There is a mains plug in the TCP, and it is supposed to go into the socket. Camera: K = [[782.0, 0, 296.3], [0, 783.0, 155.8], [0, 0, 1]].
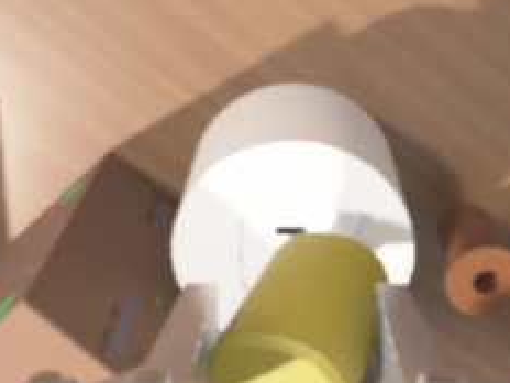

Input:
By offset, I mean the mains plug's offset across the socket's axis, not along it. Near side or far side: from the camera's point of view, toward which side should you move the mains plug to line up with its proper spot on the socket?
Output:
Far side
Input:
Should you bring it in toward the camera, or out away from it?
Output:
Out away from it
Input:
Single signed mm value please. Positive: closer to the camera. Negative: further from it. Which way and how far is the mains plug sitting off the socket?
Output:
4.6
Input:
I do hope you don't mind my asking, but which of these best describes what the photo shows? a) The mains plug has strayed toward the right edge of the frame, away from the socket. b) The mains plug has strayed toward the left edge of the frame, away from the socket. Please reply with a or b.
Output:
a
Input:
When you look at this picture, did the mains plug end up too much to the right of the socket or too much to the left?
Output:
right
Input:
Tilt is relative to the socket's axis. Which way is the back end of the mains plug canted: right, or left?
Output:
It's canted left.
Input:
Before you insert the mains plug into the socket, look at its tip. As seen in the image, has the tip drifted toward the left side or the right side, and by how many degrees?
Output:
The right side, 17 degrees
